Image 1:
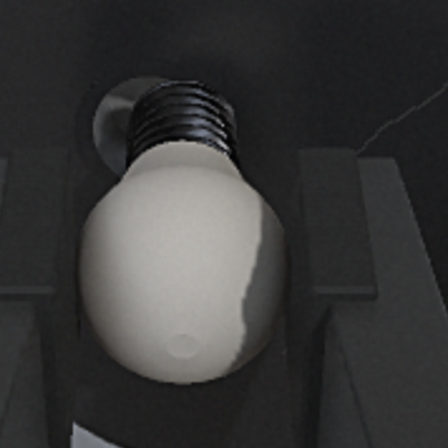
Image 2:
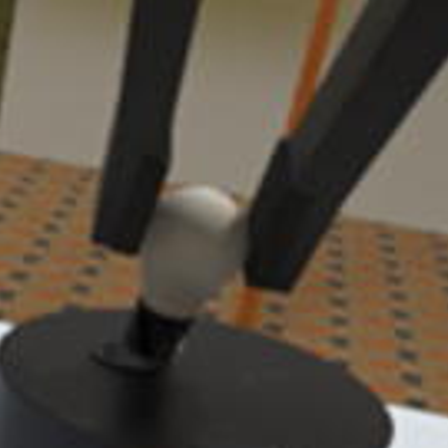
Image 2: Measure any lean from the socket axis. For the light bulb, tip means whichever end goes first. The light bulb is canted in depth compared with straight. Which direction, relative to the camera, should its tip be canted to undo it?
Toward the camera
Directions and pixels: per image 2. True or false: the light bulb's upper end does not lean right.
false
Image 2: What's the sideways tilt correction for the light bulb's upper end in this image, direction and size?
Left, 7°
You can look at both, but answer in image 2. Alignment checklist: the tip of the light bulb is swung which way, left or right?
left
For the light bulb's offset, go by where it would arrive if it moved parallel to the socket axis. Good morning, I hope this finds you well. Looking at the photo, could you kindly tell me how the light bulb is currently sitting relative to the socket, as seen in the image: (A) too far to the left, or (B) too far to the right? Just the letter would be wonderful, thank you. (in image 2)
B
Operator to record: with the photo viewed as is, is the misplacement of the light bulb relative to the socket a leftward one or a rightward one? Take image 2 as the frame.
Rightward
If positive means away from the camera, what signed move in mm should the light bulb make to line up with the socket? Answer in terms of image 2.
-2.4 mm
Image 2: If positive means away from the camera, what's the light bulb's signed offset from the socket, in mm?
+2.4 mm
